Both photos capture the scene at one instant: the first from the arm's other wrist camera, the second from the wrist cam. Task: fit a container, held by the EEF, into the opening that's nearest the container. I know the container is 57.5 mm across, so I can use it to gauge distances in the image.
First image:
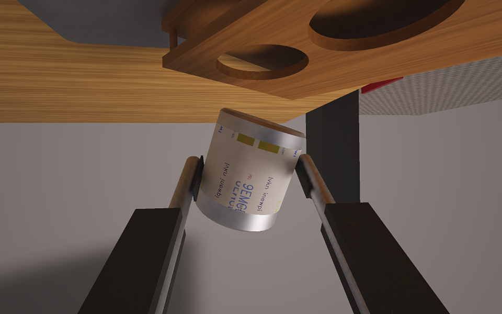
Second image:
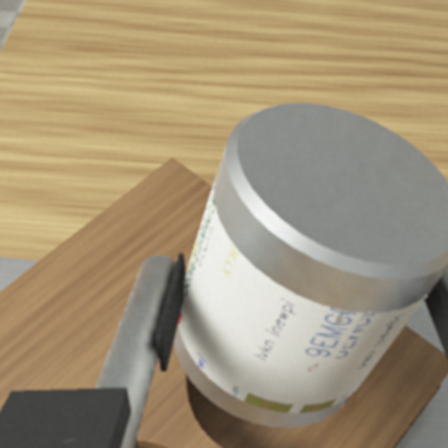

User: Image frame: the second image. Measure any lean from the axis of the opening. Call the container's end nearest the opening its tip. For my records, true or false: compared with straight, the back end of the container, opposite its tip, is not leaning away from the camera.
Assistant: False
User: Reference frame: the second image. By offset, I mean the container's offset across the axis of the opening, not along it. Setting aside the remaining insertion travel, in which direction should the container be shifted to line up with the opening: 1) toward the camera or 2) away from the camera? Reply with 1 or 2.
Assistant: 2
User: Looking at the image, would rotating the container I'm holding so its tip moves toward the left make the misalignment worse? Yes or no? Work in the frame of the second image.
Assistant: Yes
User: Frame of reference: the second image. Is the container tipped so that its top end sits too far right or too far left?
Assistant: right
